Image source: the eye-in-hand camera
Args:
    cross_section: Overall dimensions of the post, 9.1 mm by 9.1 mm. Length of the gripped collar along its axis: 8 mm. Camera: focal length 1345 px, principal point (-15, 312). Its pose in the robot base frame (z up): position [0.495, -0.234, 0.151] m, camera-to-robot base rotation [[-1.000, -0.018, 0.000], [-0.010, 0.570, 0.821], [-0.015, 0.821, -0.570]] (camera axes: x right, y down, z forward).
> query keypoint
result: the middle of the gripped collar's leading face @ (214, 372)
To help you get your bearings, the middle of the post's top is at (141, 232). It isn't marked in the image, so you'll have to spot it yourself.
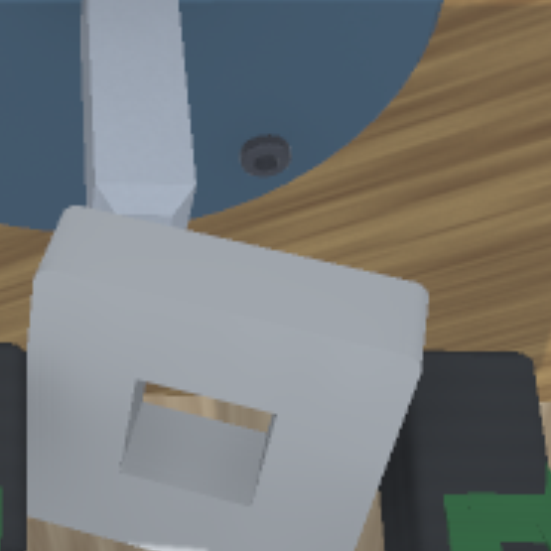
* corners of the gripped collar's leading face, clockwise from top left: (64, 199), (433, 283), (346, 525), (38, 443)
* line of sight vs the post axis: 52.0 degrees
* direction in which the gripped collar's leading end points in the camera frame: [0.30, -0.63, 0.71]
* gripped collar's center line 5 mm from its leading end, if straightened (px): (219, 429)
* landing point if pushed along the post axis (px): (193, 156)
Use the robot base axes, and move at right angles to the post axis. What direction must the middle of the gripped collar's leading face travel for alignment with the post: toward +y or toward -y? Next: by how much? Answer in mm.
10.6 mm +y
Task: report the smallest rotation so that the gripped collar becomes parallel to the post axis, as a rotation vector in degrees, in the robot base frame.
[-13, -17, 0]
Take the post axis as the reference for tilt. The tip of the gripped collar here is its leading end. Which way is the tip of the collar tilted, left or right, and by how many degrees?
Right, 14.3 degrees
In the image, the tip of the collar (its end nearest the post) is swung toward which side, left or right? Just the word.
right
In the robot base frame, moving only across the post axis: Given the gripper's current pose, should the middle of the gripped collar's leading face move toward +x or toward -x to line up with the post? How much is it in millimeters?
3.3 mm +x
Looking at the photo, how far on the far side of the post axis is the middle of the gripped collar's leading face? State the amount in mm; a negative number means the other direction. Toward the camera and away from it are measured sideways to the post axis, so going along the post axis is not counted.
-9.9
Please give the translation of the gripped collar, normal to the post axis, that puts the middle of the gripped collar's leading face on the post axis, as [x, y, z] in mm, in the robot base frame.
[3.3, 10.6, 0.0]
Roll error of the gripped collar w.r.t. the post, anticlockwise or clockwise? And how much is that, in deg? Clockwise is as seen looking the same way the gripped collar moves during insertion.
0.0 degrees
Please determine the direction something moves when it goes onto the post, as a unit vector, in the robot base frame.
[0.00, 0.00, -1.00]
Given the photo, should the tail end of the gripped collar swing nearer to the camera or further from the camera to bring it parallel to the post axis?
further
